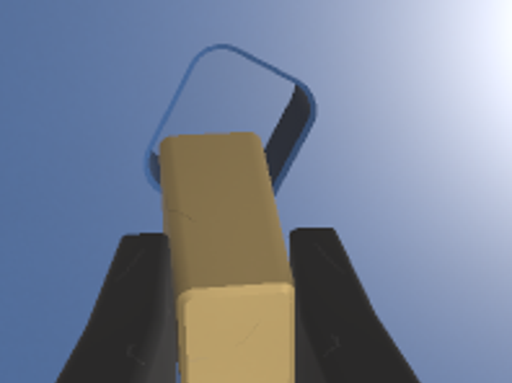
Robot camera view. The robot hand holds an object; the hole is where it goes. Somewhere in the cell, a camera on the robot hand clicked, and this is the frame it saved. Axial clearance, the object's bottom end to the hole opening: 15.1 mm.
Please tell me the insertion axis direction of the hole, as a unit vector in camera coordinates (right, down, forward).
[-0.18, -0.35, 0.92]
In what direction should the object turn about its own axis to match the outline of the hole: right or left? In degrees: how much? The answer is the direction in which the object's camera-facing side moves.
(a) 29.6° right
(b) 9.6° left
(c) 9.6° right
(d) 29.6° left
a
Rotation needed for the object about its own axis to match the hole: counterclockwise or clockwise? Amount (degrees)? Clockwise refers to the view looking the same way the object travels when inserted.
clockwise, 29.6°
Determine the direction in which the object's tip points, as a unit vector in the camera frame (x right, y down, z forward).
[-0.19, -0.63, 0.76]
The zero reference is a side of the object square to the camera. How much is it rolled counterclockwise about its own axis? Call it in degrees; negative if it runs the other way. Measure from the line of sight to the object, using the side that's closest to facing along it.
-6.5
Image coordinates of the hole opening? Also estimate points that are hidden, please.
[230, 137]
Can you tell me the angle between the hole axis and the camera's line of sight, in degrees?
13.7°
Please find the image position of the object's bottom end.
[211, 187]
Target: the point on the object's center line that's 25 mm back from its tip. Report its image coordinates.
[235, 331]
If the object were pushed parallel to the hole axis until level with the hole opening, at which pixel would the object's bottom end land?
[203, 154]
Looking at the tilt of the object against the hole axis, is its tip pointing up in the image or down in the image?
up
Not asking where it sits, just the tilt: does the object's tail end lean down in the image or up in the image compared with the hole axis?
down
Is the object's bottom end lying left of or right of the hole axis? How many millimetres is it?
left, 3.3 mm
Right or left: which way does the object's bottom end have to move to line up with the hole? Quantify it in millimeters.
right, 3.3 mm
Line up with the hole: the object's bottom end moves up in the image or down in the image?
up
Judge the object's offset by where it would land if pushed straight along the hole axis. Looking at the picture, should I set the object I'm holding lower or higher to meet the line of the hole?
higher
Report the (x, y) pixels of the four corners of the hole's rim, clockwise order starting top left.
[209, 39], [321, 98], [250, 230], [138, 177]
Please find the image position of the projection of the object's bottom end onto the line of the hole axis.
[240, 169]
